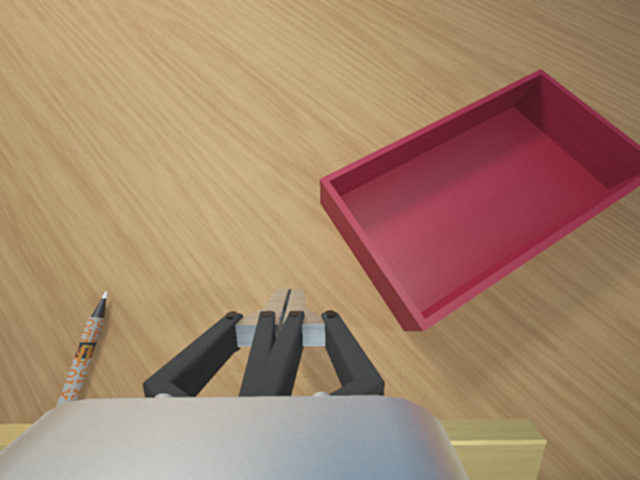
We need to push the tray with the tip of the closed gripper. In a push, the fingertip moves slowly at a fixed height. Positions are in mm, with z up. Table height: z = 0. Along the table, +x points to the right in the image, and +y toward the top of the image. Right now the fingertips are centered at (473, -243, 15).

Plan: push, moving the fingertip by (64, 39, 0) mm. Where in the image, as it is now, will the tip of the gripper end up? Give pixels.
(398, 232)

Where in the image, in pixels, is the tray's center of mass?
(474, 191)

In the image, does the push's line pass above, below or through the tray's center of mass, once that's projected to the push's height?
Through it

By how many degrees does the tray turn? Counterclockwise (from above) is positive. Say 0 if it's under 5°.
0

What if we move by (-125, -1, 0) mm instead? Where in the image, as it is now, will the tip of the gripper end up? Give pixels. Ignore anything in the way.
(64, 298)

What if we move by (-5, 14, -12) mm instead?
(284, 277)

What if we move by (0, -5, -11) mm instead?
(292, 307)
